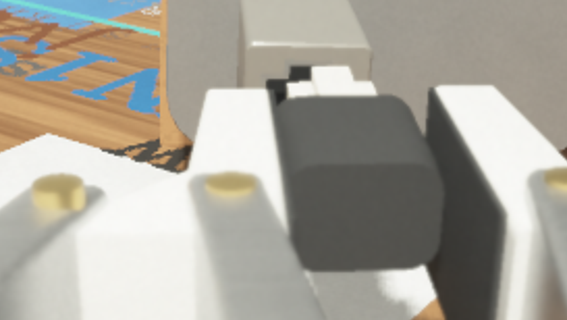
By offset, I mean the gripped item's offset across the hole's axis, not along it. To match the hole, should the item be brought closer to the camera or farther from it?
Farther
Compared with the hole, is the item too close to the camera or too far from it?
Too close
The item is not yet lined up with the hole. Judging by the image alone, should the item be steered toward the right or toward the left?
Toward the left
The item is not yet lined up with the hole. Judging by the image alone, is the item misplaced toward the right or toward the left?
Toward the right
